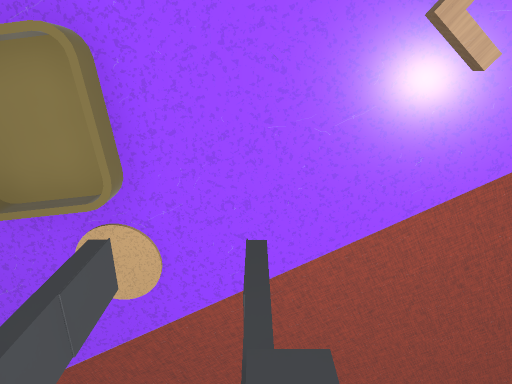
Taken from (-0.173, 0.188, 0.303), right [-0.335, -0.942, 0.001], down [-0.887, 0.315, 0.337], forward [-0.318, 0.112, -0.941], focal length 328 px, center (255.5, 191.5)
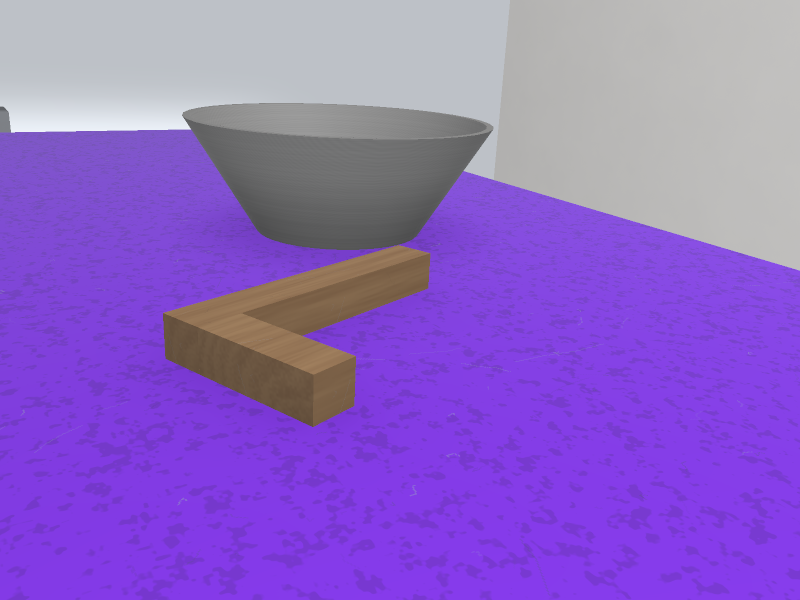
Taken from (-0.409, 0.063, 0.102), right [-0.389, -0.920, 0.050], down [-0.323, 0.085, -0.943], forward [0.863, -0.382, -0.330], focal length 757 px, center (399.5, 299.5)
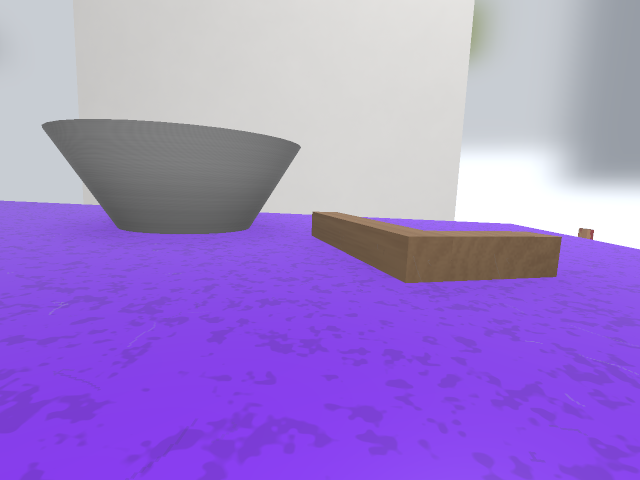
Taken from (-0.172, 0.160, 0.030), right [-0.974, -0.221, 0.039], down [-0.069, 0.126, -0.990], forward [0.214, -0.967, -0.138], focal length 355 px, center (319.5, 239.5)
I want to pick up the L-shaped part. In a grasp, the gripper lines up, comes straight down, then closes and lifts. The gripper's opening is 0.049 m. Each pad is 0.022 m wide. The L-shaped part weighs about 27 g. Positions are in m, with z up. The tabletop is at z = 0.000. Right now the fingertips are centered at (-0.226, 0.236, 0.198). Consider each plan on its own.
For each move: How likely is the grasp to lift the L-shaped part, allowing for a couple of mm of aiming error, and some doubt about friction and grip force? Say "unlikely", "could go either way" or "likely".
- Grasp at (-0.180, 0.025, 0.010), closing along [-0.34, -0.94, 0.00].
could go either way
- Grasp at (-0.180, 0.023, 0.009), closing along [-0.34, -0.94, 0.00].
likely
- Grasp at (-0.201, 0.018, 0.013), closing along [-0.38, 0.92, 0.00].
likely
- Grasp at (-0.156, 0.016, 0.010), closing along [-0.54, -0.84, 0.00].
unlikely
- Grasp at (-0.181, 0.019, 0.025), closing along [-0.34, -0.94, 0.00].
unlikely
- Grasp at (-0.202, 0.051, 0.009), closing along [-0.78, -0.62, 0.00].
unlikely
